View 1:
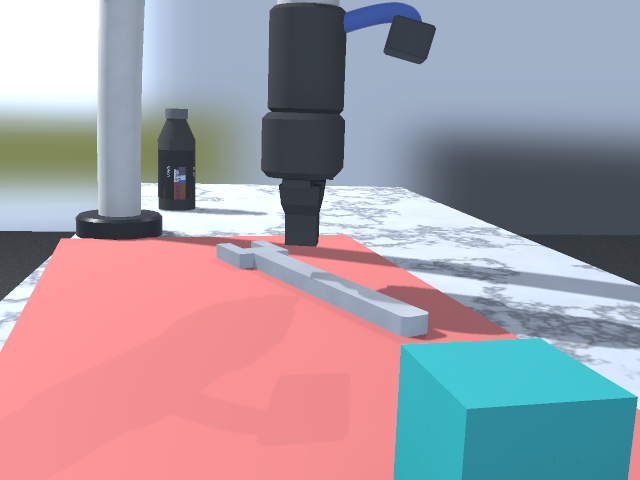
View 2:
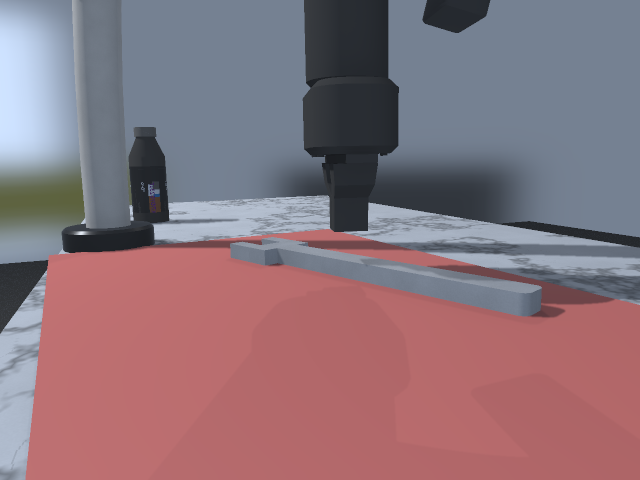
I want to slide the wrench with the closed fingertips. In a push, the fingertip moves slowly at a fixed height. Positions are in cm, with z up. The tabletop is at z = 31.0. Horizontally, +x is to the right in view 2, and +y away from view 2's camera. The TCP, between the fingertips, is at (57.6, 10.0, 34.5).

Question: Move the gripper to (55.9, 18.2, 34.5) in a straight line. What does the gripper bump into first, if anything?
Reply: Nothing
